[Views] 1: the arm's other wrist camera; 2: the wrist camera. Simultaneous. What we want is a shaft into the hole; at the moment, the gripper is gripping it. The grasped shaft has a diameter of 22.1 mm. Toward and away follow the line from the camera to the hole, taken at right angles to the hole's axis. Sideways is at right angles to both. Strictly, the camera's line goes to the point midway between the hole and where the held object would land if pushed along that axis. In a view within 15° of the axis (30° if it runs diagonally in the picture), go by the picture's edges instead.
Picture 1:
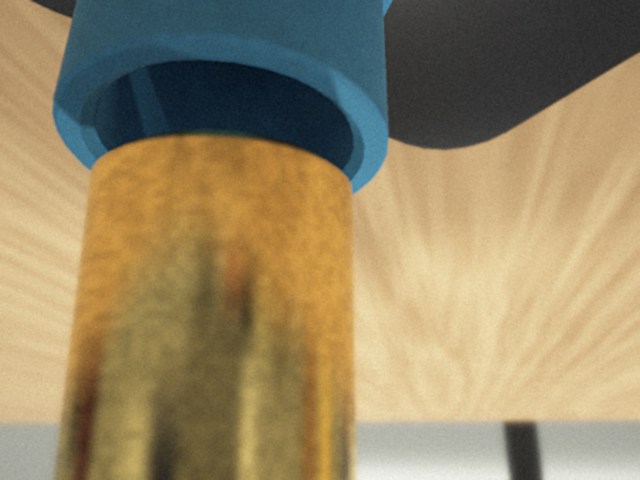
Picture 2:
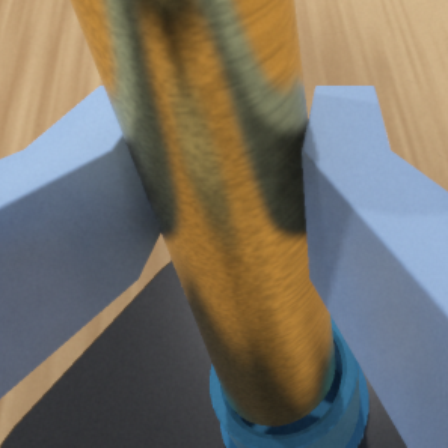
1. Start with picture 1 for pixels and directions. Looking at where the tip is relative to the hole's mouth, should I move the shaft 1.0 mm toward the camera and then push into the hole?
Not yet. That move goes the wrong way. Swing the shaft's back end 2 degrees left and 6 degrees toward the camera, pivoting on its tip. Shift the shaft 1.0 mm away from the camera. Then guide it straight in.
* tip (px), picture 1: (226, 182)
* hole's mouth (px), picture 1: (227, 154)
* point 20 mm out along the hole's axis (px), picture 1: (207, 375)
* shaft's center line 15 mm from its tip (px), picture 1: (218, 356)
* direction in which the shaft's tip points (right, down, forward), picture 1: [0.00, -0.96, 0.27]
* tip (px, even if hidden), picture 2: (279, 368)
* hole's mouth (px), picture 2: (283, 369)
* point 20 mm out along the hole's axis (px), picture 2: (271, 332)
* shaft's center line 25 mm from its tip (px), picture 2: (263, 301)
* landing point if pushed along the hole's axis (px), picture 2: (281, 374)
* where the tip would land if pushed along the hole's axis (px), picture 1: (229, 148)

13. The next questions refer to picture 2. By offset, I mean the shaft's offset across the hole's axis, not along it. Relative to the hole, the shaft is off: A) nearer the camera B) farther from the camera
A

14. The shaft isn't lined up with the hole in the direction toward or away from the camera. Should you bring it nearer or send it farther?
Farther

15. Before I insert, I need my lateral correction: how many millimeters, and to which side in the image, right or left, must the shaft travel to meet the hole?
0.7 mm, right

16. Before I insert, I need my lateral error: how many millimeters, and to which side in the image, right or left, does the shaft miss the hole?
0.7 mm, left
